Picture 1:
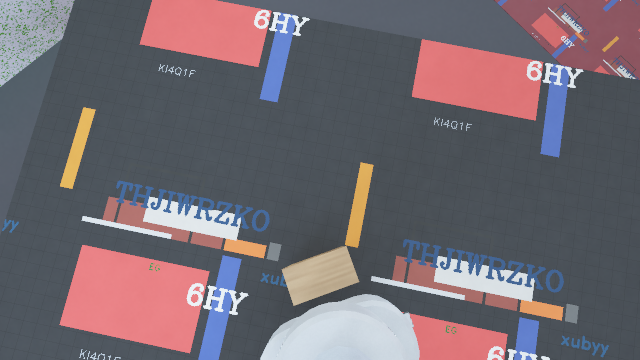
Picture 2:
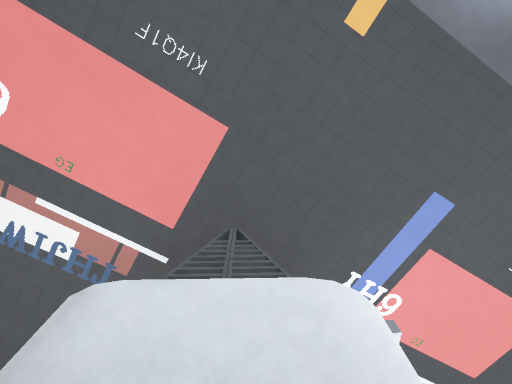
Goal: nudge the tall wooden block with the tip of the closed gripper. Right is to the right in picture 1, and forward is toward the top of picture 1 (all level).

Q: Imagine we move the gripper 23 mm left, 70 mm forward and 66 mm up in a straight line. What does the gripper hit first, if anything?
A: The tall wooden block
